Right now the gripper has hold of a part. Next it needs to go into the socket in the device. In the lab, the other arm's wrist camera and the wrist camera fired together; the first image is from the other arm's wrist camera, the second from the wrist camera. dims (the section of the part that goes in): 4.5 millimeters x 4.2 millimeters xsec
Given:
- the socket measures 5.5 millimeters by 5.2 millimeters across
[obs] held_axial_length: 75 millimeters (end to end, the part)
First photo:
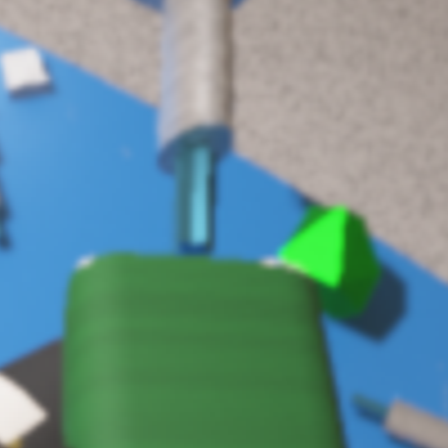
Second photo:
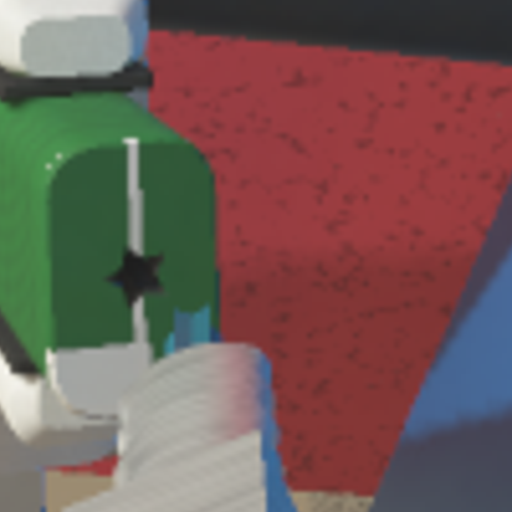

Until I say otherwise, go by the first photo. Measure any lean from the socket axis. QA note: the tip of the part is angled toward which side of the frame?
Left
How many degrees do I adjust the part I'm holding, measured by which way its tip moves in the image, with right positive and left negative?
8.5°
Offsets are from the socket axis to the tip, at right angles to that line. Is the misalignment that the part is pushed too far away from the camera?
Yes
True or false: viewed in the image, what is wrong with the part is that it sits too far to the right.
True
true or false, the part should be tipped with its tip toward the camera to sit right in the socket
true
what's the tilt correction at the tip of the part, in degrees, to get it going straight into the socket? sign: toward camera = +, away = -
+12.6°
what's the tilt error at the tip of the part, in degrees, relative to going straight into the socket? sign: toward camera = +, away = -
-12.6°
